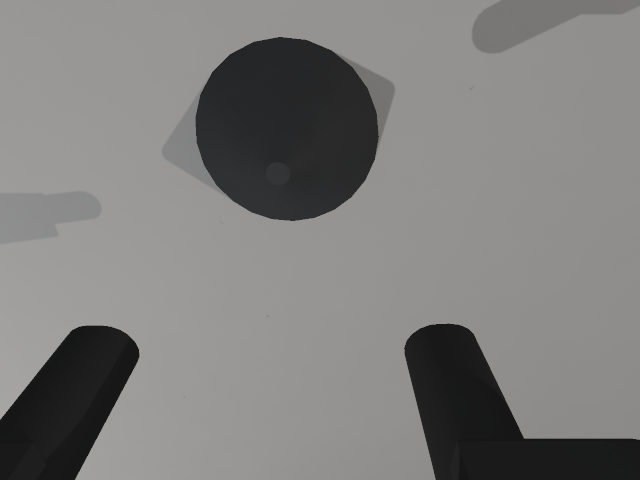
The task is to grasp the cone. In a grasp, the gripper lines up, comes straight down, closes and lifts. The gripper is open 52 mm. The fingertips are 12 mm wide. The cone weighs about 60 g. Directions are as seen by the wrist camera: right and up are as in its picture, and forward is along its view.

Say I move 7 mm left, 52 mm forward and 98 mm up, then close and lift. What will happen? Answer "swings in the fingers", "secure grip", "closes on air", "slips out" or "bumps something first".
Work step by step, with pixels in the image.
Open fingertips: (191, 6) and (350, 4)
Their height above the table: 11 mm
Way in: clear.
Between the pads: nothing. They close 12 mm to the side of it.
Answer: closes on air
